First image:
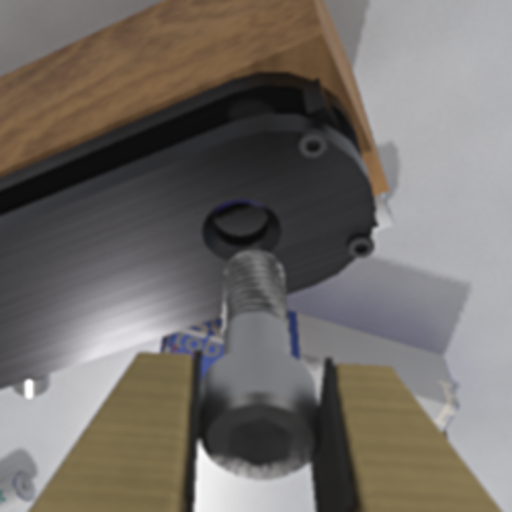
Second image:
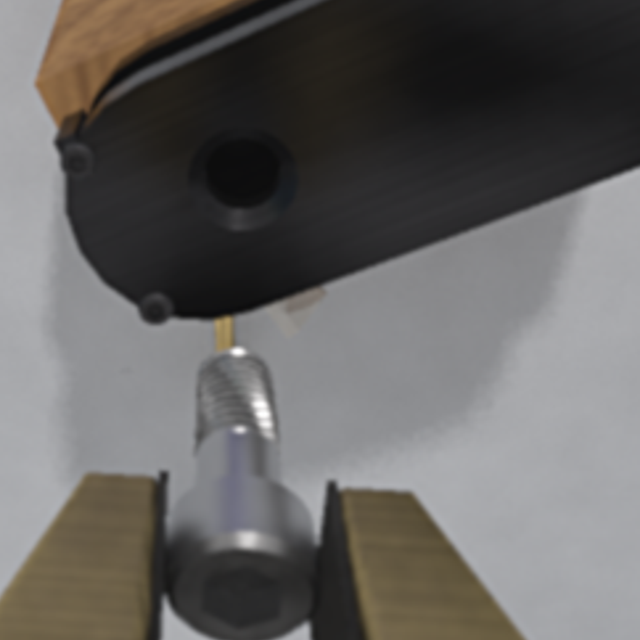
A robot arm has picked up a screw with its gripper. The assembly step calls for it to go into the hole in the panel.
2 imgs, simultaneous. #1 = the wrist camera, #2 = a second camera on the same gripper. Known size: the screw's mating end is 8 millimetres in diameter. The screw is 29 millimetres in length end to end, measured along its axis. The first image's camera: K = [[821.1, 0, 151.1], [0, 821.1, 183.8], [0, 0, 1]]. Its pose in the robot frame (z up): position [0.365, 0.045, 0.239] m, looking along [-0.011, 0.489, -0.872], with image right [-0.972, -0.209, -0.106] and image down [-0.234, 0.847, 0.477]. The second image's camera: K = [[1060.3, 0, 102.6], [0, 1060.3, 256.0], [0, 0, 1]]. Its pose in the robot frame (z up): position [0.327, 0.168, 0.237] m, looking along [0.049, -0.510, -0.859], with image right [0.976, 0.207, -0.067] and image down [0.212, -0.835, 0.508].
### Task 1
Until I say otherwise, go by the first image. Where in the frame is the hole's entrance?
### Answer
[241, 231]
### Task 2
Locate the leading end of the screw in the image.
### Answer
[253, 273]
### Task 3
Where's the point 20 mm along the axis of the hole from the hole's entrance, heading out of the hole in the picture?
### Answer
[245, 315]
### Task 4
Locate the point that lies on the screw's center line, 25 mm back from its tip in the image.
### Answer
[258, 413]
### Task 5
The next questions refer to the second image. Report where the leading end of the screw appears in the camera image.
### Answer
[234, 378]
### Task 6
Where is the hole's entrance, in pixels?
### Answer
[242, 180]
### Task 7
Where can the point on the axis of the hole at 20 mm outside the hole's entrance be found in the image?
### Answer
[244, 252]
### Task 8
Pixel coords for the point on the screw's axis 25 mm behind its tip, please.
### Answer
[241, 560]
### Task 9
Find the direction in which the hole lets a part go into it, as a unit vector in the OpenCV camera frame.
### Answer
[0.11, -0.43, 0.90]
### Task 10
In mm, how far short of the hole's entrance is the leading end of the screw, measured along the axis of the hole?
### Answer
25.1 mm
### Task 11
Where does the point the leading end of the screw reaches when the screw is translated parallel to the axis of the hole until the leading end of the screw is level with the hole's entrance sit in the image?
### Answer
[234, 270]
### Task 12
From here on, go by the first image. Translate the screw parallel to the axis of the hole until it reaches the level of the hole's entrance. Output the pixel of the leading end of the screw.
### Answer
[247, 171]
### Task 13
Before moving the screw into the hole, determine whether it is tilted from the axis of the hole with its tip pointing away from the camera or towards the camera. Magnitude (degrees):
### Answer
away, 4 degrees
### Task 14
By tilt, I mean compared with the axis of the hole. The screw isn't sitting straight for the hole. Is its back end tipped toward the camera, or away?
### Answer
Toward
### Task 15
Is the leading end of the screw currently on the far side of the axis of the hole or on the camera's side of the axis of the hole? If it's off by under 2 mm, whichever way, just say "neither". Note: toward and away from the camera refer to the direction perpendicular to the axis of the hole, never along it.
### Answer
camera's side
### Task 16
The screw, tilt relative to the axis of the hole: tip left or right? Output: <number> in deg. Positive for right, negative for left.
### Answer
1
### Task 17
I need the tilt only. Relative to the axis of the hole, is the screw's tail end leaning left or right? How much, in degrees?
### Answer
left, 1 degree
